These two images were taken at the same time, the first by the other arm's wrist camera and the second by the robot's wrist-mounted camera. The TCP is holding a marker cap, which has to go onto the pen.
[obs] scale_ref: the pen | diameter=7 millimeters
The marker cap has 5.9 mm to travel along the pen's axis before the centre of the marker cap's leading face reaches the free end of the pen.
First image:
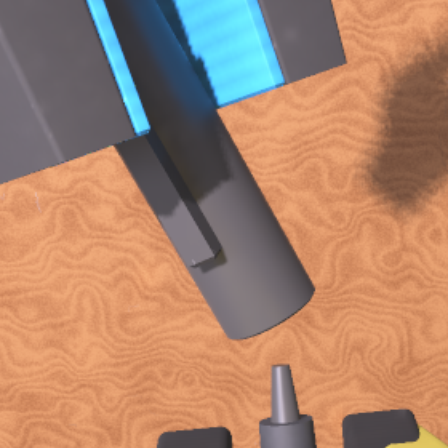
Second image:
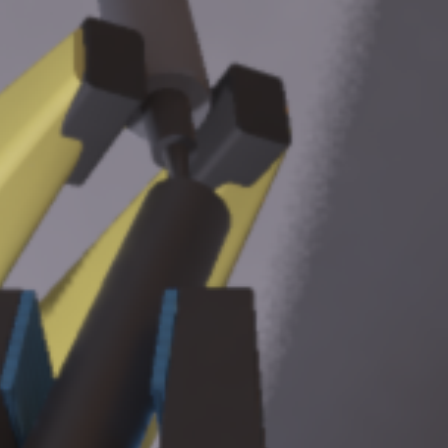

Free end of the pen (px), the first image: (280, 365)
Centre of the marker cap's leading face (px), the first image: (271, 313)
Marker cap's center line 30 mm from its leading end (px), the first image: (135, 76)
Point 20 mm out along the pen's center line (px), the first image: (263, 189)
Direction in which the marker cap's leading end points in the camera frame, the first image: [0.47, 0.82, 0.34]
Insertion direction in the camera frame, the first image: [0.09, 0.98, 0.18]
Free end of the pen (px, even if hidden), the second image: (182, 184)
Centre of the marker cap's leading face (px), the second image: (188, 211)
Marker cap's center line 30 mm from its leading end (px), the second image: (111, 381)
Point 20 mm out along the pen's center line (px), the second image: (206, 295)
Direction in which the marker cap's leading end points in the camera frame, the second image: [0.20, -0.70, 0.69]
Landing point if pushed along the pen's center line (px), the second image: (181, 180)
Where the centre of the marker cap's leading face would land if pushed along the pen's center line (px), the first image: (276, 364)
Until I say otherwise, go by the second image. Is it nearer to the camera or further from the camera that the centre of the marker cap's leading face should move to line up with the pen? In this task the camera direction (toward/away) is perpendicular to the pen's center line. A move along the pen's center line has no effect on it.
Further
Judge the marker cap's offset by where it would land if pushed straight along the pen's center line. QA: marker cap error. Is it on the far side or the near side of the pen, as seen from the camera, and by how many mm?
Near side, 1 mm
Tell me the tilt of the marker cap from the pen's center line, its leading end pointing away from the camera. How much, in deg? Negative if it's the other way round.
6
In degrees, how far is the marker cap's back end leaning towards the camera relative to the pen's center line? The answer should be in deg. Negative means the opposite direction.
6
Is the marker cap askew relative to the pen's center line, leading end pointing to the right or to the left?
Right
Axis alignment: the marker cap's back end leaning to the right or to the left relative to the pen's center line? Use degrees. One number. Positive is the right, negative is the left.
-25
